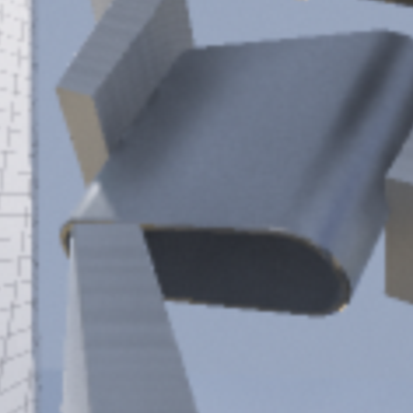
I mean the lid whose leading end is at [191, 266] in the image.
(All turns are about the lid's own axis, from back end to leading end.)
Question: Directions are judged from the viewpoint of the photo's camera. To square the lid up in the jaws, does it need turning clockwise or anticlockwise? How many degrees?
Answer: 18 degrees clockwise
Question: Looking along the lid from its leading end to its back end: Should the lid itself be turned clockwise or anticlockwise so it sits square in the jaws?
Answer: clockwise
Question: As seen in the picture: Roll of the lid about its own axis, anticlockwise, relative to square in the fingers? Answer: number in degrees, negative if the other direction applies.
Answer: +18
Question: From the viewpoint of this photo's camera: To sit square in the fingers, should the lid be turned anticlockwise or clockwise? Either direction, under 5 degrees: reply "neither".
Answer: clockwise
